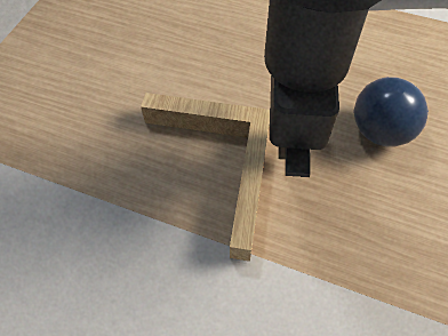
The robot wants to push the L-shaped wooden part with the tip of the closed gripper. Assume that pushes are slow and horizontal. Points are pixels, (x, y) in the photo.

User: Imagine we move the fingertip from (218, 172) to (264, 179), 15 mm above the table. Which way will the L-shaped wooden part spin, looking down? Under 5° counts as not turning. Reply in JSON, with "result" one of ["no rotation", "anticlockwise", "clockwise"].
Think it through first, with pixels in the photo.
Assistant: In the photo, it goes mostly right.
The center of mass is at (226, 149).
The push's line passes below the center of mass.
Pushing right, below the center of mass, turns it counterclockwise.
Answer: {"result": "anticlockwise"}
